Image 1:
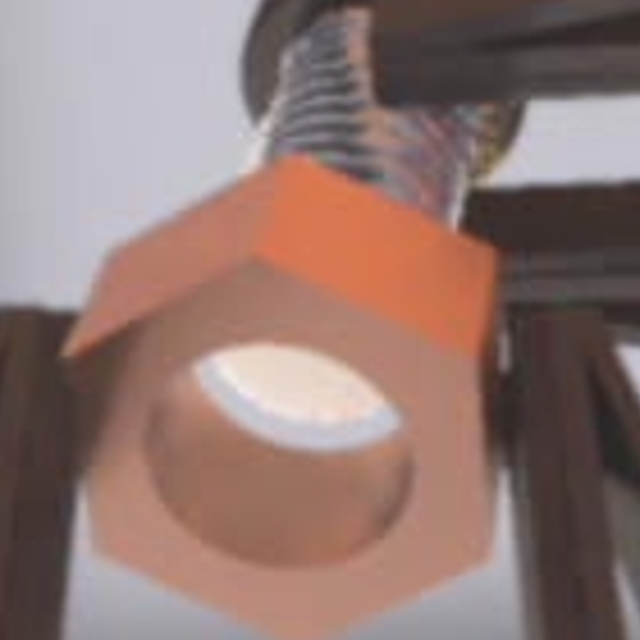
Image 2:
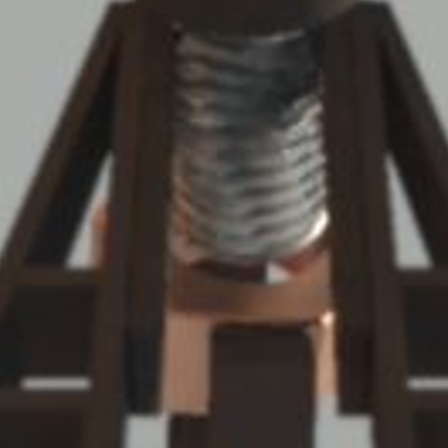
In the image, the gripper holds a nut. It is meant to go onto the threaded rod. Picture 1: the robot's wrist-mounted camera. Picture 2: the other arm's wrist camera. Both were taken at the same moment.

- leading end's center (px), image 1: [310, 344]
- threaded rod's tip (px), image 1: [313, 333]
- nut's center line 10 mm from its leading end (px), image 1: [278, 458]
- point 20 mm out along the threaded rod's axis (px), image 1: [237, 605]
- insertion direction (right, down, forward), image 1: [0.18, -0.60, 0.78]
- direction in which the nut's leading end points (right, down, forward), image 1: [0.16, -0.53, 0.84]
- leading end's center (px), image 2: [245, 219]
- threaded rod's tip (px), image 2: [247, 209]
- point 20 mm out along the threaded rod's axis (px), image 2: [247, 386]
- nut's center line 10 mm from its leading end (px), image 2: [234, 314]
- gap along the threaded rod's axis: 1.0 mm
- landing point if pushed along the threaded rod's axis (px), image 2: [245, 209]
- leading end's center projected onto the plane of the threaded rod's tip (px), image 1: [313, 332]

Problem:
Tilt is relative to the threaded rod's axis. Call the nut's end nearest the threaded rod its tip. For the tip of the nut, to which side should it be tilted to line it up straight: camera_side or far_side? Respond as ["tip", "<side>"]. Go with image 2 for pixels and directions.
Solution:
["tip", "camera_side"]

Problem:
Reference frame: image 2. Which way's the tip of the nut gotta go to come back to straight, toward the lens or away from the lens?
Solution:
Toward

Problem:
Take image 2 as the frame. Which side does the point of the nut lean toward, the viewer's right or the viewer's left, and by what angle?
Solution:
The viewer's right, 5°

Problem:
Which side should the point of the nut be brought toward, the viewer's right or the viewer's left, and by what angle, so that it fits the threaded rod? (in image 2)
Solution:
The viewer's left, 5°

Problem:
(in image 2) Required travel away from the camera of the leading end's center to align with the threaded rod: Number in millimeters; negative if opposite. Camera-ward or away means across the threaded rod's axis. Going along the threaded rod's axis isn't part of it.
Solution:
0.0
